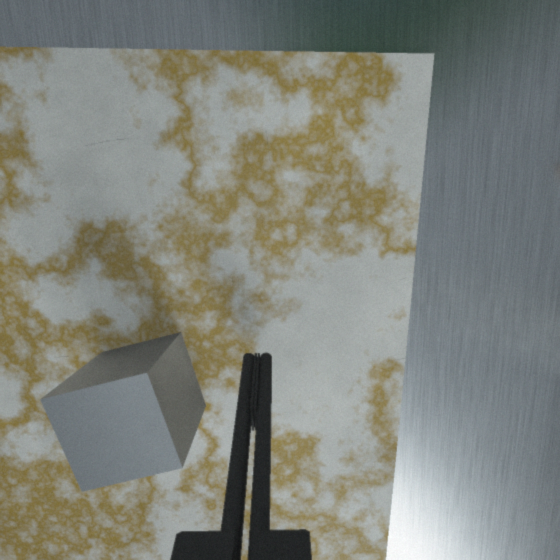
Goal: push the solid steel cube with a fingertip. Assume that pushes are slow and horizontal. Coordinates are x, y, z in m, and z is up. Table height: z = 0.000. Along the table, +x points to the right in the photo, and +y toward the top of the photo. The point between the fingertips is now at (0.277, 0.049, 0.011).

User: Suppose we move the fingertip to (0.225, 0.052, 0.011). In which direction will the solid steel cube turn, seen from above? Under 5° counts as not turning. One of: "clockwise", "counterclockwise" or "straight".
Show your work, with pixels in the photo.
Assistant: The push goes from (257, 363) to (147, 356).
In the photo, it goes mostly left.
The center of mass is at (137, 403). Projected to the push's height, it's at (146, 390).
The push's line passes above the center of mass.
Pushing left, above the center of mass, turns it counterclockwise.
Answer: counterclockwise

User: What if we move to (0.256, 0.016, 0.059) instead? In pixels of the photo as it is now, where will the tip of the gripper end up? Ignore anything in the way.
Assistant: (192, 512)
